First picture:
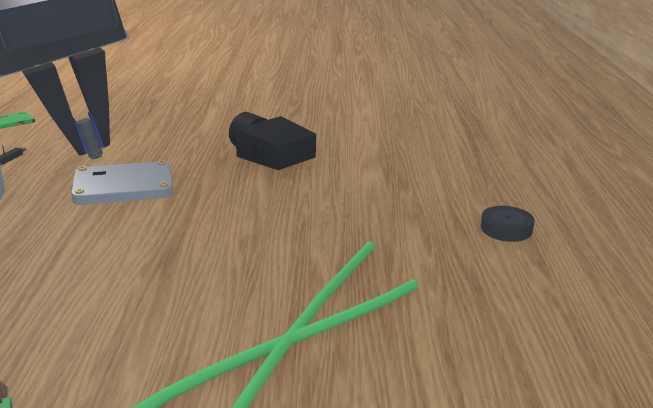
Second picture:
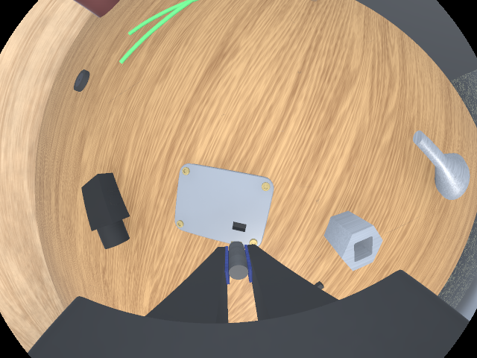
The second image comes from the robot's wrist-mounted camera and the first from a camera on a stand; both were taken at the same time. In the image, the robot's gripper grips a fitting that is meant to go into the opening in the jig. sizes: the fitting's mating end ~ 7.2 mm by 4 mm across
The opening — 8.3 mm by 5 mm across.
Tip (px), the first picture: (98, 161)
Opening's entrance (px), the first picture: (99, 173)
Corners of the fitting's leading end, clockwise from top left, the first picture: (93, 161), (103, 158), (103, 160), (93, 163)
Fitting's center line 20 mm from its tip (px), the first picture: (88, 135)
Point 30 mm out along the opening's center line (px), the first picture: (94, 132)
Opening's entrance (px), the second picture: (239, 226)
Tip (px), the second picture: (236, 244)
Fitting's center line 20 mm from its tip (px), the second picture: (237, 260)
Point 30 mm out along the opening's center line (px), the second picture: (230, 247)
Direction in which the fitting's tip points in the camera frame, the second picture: [-0.05, -0.14, 0.99]
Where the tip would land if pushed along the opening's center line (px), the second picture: (237, 241)
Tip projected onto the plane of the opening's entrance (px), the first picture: (99, 167)

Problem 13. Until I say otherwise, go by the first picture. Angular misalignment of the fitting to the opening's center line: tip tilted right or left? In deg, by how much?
12° right

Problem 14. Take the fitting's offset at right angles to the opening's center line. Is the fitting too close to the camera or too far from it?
Too far

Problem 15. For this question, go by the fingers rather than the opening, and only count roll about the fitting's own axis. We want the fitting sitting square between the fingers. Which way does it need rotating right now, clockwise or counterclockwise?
It needs rotating counterclockwise, by 9°.

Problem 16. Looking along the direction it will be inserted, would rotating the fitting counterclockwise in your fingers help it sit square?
Yes

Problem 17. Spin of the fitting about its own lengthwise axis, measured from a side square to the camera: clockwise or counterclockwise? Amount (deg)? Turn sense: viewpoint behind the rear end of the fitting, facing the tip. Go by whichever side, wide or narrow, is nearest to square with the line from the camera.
Unclear from this view: probably between 40° clockwise and 3° counterclockwise. A closer look or another angle would help.
